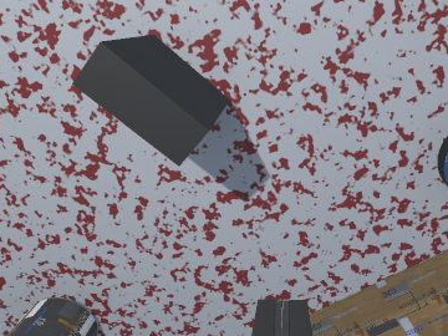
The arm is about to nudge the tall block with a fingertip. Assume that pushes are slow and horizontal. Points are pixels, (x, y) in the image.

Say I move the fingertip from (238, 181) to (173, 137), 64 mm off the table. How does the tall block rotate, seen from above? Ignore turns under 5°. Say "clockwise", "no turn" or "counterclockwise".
clockwise
